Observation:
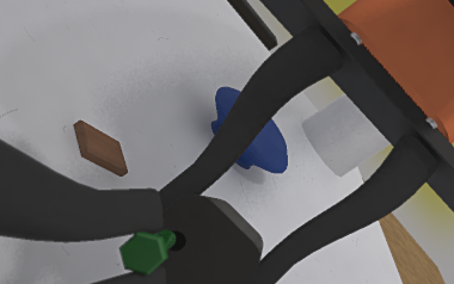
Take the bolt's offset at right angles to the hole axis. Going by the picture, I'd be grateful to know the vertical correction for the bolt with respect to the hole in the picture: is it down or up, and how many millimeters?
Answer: Down, 1 mm

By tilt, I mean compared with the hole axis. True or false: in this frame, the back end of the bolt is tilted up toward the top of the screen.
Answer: False

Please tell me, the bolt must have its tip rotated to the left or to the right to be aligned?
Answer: To the right.

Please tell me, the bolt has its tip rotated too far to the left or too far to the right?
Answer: Too far to the left.

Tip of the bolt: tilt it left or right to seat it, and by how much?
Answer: Right by 2°
